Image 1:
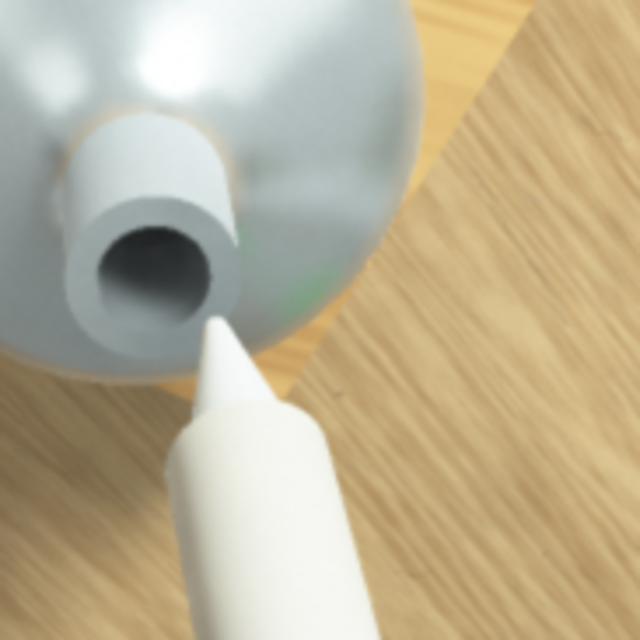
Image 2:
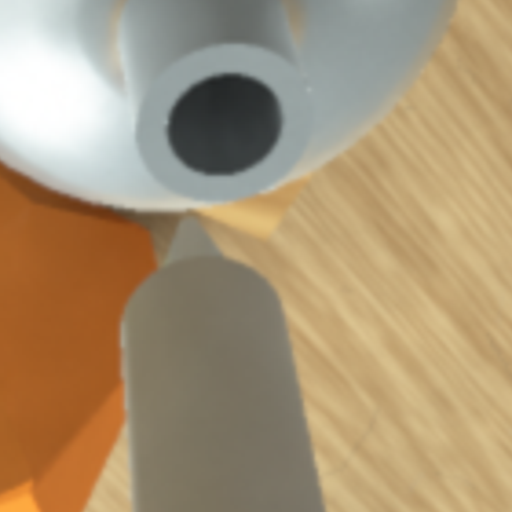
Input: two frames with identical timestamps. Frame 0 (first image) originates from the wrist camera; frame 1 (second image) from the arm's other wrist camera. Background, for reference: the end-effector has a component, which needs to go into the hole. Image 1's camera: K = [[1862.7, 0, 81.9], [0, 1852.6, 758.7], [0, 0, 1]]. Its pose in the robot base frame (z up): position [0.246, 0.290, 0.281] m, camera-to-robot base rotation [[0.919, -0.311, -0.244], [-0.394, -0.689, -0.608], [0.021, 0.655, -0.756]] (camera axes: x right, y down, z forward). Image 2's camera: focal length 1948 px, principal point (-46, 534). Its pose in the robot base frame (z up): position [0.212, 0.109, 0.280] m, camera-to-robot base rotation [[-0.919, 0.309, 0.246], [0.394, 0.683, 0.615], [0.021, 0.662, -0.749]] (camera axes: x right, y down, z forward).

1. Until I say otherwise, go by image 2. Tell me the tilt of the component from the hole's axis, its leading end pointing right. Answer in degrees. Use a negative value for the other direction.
2

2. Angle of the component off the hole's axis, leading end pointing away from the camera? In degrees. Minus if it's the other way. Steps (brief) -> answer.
If it were straight, the component would be seen about 33° from end-on
It's seen about 26° from end-on
Its tail end leans 33 - 26 = 7° closer to the camera, so its leading end points farther from the camera
Final answer: 7

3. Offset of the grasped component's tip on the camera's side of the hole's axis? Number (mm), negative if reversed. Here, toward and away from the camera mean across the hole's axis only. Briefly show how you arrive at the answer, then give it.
Image 2: leading end at (189, 227), hole at (224, 125)
Image 1: leading end at (215, 326), hole at (153, 279)
Let g be the gap along the axis, d the offset away from image 2's camera, and s the offset to the right in image 2
s ≈ -5.4 mm
In image 2 it looks 8.1 mm out along the axis: 0.51 g + 0.86 d + 0.02 s = 8.1
In image 1 it looks 4.8 mm out along the axis: 0.45 g - 0.88 d + 0.14 s = 4.8
Solving: g = 14.4 mm, d = 1.0 mm
Final answer: -1.0

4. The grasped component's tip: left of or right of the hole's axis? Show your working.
Leading end at (189, 227), hole at (224, 125)
Gap along the axis ≈ 14.4 mm
Pushed straight in, it lands at (173, 147)
Its miss has a component of 55.4 px left
Scale that way ≈ 10.34 px/mm
Offset = 55.4 / 10.34 = 5.4 mm
Final answer: left
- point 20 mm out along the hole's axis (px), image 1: (164, 380)
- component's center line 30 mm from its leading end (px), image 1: (263, 542)
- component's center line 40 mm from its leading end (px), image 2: (219, 454)
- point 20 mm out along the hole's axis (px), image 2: (252, 237)
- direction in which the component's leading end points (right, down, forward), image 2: [0.04, -0.56, 0.83]
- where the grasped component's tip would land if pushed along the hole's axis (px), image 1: (204, 256)

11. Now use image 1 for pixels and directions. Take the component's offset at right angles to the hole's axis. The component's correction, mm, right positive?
-5.2 mm

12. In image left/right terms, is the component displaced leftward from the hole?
No
